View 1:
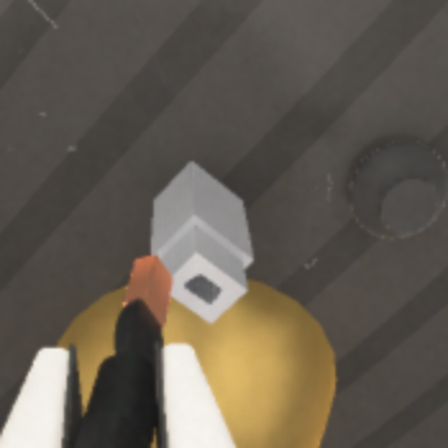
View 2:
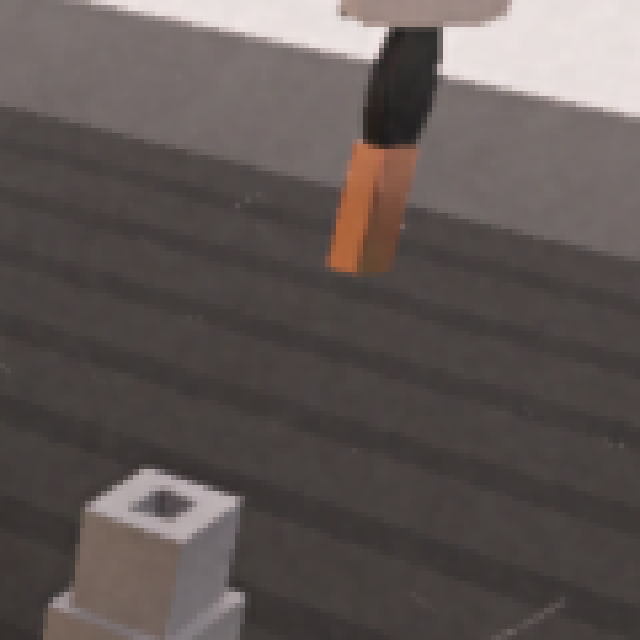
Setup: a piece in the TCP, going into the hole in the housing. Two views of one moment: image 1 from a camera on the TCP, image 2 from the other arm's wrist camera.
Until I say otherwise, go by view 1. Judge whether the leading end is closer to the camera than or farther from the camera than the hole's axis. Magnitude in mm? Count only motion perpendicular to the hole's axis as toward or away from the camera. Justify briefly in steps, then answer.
View 1: leading end at x=155, y=271, hole at x=204, y=289
View 2: leading end at x=360, y=268, hole at x=163, y=503
Let g be the gap along the axis, d the offset away from view 1's camera, and s the offset to the right in view 1
s ≈ -10.1 mm
In view 1 it looks -3.9 mm out along the axis: 0.56 g + 0.83 d + 0.05 s = -3.9
In view 2 it looks 32.4 mm out along the axis: 0.91 g - 0.13 d - 0.39 s = 32.4
Solving: g = 28.0 mm, d = -23.0 mm
Answer: Closer, 23.0 mm
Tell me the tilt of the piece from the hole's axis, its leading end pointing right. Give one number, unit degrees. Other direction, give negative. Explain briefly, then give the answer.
Leading end at x=155, y=271
30 mm back along its center line: x=133, y=367
If it were straight, that would be at x=149, y=377
The difference has a component of 15.7 px left
At about 6.71 px/mm, that's 15.7 / 6.71 = 2.3 mm
Its tail end leans asin(2.3 / 30) = 4° that way, so its leading end points right
Answer: +4
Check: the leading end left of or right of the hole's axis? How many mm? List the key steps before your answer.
Leading end at x=155, y=271, hole at x=204, y=289
Gap along the axis ≈ 27.9 mm
Pushed straight in, it lands at x=158, y=204
Its miss has a component of 44.0 px left
Scale that way ≈ 4.34 px/mm
Offset = 44.0 / 4.34 = 10.1 mm
Answer: Left, 10.1 mm
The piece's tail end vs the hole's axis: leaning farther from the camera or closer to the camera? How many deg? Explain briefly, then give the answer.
Leading end at x=155, y=271
30 mm back along its center line: x=133, y=367
If it were straight, that would be at x=149, y=377
The difference has a component of 9.9 px closer to the camera
At about 5.01 px/mm, that's 9.9 / 5.01 = 2.0 mm
Its tail end leans asin(2.0 / 30) = 4° that way, so its leading end points farther from the camera
Answer: Closer, 4°
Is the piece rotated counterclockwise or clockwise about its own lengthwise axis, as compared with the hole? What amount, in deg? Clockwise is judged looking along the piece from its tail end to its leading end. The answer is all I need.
Clockwise, 18°
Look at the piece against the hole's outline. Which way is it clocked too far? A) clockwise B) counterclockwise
A
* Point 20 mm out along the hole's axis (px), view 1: x=206, y=341
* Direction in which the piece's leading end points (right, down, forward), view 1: [0.16, -0.34, 0.93]
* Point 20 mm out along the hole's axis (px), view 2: x=188, y=352
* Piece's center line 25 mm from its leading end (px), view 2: x=407, y=66
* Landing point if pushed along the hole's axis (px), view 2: x=320, y=474
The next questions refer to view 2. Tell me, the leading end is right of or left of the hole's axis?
Right
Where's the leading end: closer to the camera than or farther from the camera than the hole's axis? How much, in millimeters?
Farther, 17.6 mm
